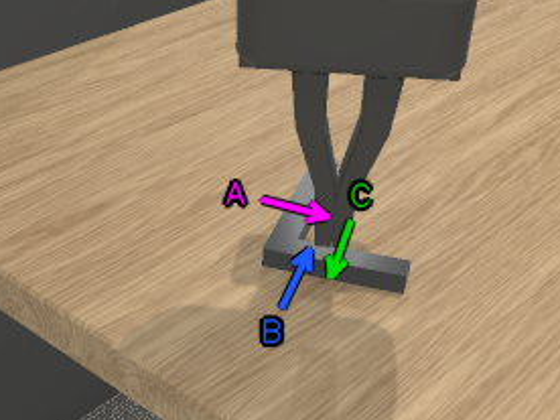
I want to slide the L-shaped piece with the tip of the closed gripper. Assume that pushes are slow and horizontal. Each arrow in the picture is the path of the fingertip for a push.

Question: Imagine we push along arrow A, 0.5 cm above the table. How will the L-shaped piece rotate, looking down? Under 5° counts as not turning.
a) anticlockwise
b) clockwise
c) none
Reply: b
